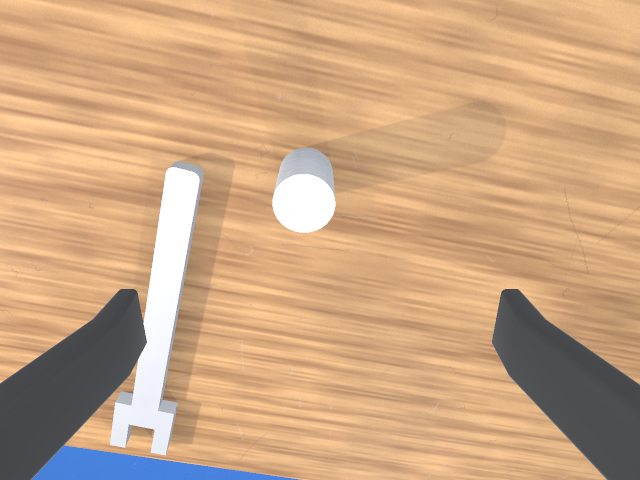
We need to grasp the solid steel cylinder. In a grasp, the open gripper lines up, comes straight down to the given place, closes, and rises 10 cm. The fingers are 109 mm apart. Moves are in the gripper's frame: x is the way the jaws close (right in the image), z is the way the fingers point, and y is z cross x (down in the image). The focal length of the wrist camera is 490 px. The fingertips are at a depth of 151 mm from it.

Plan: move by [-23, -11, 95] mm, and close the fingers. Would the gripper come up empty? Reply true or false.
false

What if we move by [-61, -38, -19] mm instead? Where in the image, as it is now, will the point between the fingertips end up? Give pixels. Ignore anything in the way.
[66, 233]
